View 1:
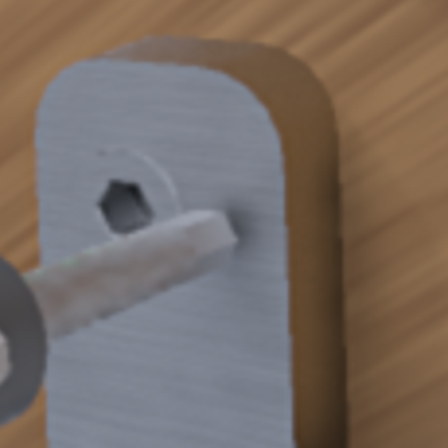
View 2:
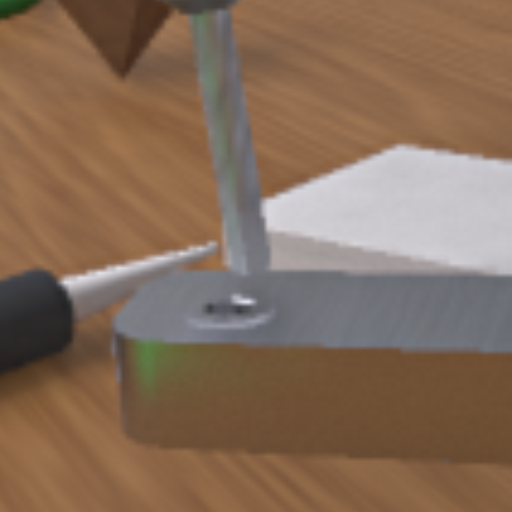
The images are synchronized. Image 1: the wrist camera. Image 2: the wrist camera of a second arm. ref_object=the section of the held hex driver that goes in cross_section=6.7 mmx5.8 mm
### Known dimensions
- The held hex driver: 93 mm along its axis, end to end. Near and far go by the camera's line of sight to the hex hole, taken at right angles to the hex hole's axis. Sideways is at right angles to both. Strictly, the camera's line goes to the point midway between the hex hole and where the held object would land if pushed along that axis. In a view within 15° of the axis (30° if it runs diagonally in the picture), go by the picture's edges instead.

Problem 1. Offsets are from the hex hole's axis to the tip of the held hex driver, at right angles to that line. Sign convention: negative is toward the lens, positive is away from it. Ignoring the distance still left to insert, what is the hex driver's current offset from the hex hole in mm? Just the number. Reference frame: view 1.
-9.7

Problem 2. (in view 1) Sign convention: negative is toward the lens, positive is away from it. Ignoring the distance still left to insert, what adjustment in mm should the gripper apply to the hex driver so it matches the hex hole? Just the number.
9.7

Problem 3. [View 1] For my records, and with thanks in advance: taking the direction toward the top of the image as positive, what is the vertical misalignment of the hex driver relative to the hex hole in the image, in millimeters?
-7.3 mm

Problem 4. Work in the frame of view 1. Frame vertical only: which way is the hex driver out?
Toward the bottom

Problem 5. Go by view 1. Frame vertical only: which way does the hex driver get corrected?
Toward the top

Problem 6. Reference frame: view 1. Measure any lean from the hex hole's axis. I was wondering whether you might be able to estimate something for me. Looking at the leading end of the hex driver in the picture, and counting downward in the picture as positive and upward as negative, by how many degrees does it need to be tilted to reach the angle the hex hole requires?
-5°
